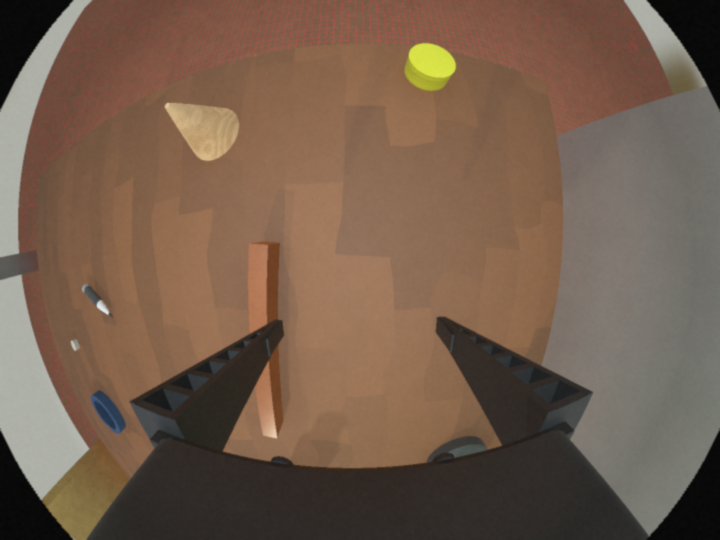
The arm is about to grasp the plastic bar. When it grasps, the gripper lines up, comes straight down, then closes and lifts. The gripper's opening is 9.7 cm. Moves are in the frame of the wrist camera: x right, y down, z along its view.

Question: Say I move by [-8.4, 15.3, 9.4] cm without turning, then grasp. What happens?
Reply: It slips out as the fingers close.

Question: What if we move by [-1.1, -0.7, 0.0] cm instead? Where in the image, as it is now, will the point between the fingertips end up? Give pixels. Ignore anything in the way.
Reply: [342, 316]

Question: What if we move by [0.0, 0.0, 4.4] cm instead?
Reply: [359, 315]

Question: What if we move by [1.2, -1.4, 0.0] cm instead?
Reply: [378, 305]

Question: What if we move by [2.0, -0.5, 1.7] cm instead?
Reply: [389, 315]

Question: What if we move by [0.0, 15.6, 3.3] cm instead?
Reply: [359, 469]

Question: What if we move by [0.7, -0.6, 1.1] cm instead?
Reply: [370, 315]

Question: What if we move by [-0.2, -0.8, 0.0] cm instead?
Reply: [356, 315]

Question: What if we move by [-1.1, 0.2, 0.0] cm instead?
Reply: [341, 331]
